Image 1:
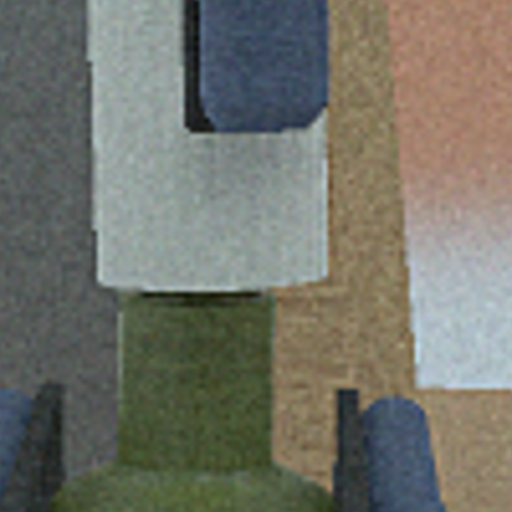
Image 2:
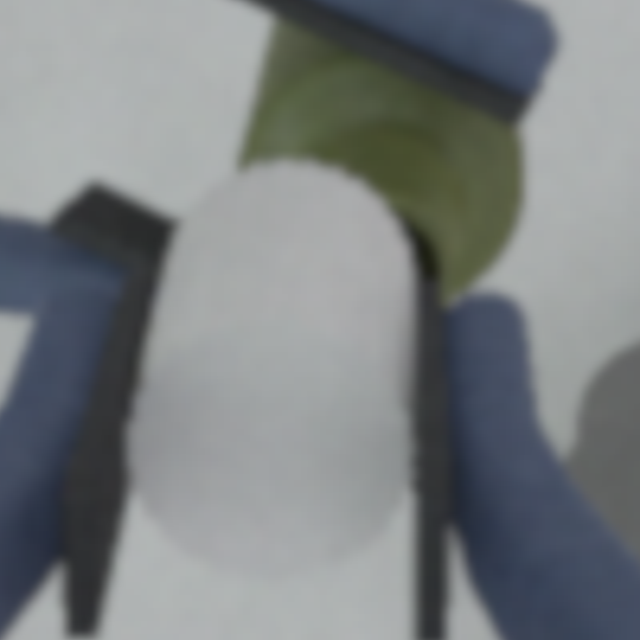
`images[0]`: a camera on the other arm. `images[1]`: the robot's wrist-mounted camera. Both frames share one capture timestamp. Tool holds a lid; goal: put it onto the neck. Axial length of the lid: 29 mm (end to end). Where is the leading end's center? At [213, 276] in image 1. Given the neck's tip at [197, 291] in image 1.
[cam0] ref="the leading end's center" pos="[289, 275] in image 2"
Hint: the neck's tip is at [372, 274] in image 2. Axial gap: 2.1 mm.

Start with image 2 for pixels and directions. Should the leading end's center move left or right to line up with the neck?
Right
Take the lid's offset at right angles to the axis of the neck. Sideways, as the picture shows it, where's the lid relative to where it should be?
Too far left
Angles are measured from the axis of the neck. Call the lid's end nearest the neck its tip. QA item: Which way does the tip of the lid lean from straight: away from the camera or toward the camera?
The tip leans 2.3° away from the camera.
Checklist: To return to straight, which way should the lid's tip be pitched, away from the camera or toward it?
The tip should be pitched 2.3° toward the camera.
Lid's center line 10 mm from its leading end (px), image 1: [209, 152]
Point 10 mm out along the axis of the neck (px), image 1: [199, 172]
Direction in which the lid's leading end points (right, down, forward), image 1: [0.03, 1.00, 0.05]
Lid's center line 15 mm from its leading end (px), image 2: [280, 358]
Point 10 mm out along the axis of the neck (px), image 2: [367, 333]
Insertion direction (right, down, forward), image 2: [0.06, -0.31, 0.95]
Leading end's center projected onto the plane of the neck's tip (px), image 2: [291, 263]
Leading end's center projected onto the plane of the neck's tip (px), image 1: [212, 302]
